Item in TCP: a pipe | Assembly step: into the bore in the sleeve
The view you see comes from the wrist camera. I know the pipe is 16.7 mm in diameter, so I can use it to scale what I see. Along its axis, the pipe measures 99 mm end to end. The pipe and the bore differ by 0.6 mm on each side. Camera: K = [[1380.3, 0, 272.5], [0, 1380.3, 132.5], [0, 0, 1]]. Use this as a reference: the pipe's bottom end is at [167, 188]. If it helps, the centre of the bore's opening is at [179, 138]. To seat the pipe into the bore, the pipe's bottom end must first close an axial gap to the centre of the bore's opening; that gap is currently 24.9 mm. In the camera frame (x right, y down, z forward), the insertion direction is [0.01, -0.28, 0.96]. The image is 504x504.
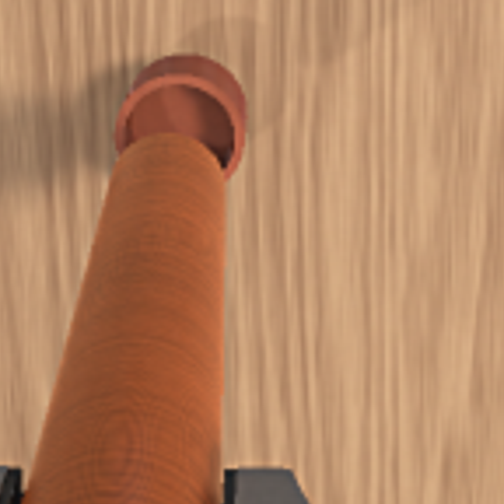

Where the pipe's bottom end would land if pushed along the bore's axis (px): [180, 139]
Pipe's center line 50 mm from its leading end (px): [147, 335]
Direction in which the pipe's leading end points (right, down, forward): [-0.03, -0.28, 0.96]
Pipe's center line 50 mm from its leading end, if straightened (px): [128, 335]
